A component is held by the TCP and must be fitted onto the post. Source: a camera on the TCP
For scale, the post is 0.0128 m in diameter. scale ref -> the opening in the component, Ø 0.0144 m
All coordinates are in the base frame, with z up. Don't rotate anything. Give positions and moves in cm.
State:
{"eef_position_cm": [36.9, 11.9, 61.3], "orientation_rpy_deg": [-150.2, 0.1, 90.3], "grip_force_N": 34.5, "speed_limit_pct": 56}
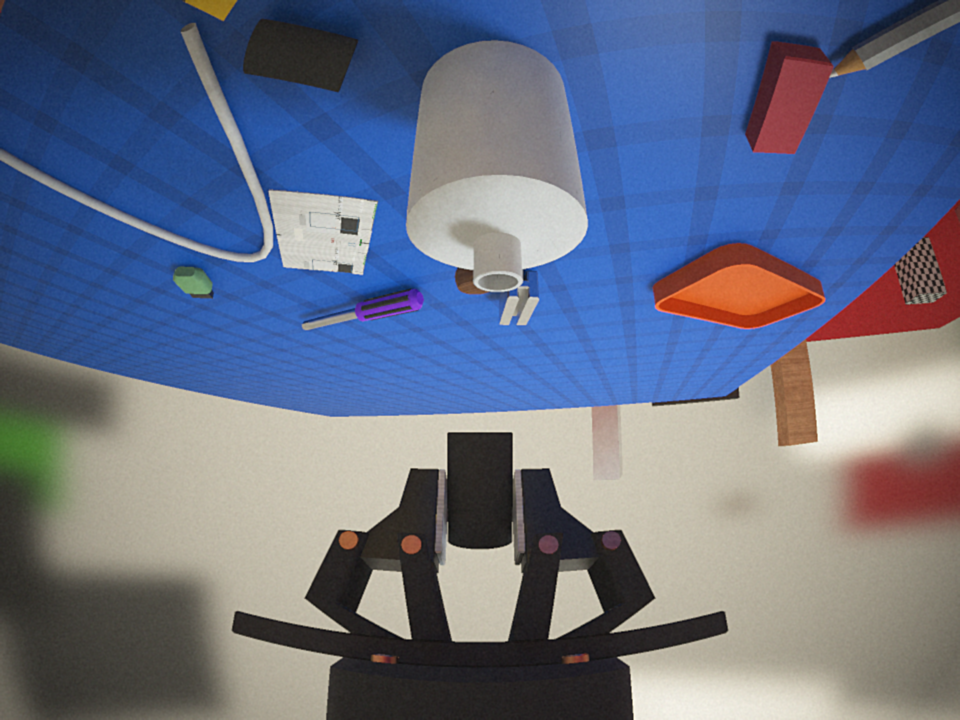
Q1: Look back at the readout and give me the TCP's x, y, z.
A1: [36.9, 11.9, 61.3]
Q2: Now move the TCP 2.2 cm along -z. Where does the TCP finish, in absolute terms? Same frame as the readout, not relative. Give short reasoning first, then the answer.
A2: Now at [36.9, 11.9, 61.3]
Move by [0.0, 0.0, -2.2]
x: 36.9 + 0.0 = 36.9
y: 11.9 + 0.0 = 11.9
z: 61.3 - 2.2 = 59.1
Final answer: [36.9, 11.9, 59.1]
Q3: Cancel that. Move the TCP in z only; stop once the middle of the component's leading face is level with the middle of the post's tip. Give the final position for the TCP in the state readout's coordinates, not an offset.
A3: [36.9, 11.9, 57.6]
